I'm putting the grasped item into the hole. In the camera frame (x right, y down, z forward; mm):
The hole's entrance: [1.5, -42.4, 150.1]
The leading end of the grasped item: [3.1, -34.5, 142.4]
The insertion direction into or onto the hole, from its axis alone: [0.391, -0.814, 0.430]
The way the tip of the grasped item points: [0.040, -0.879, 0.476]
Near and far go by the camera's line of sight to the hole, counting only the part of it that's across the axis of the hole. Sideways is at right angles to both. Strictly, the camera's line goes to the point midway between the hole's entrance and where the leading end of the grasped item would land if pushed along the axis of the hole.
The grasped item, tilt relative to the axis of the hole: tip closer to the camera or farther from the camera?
farther
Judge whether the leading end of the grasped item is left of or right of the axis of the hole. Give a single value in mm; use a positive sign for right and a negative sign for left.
4.3
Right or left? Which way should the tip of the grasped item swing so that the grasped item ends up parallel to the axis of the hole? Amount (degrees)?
right, 19°
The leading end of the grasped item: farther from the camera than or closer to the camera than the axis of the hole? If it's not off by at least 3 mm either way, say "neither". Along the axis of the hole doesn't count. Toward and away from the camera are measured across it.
closer
